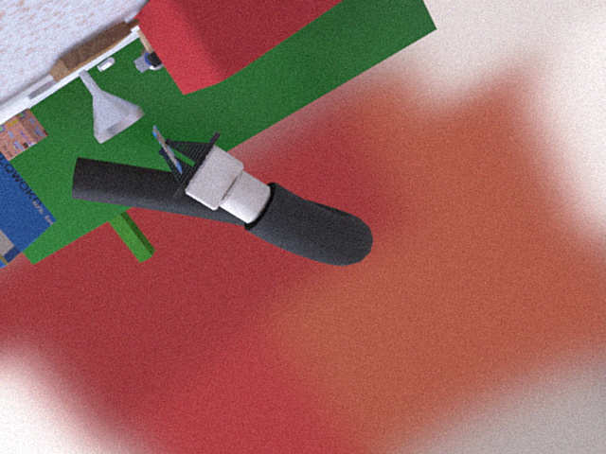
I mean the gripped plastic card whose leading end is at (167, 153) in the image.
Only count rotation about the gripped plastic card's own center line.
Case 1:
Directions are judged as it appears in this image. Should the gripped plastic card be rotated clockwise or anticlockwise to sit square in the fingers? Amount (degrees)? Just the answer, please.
24 degrees anticlockwise

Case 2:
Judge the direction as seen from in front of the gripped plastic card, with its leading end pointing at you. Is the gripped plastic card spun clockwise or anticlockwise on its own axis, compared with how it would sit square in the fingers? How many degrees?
24 degrees clockwise
